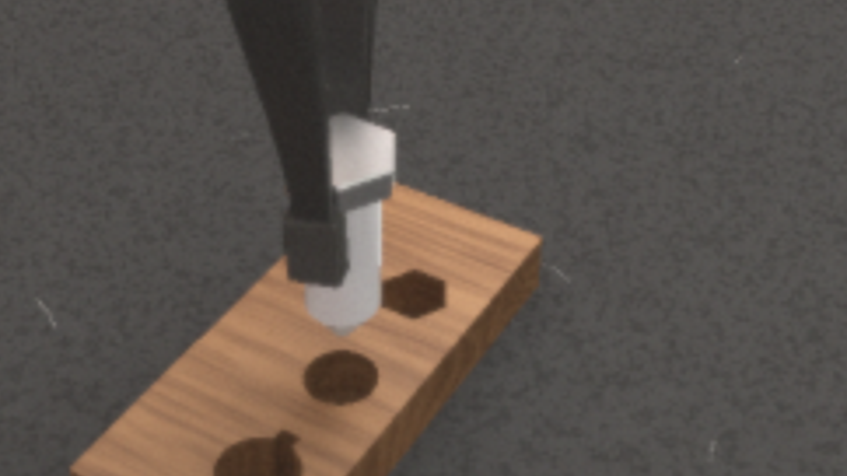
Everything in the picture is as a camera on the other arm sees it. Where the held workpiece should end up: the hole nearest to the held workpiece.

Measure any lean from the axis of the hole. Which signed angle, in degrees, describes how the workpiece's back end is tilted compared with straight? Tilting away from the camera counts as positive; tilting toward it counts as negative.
-2°
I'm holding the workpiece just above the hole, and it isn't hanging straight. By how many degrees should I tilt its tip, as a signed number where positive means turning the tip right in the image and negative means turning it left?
2°
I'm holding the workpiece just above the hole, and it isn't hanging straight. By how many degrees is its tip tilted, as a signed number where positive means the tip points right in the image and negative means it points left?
-2°
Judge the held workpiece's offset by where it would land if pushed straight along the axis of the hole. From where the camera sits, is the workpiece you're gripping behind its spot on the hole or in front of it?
Behind
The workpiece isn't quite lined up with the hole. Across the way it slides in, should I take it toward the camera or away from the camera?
toward
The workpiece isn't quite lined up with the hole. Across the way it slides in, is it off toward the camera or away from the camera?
away
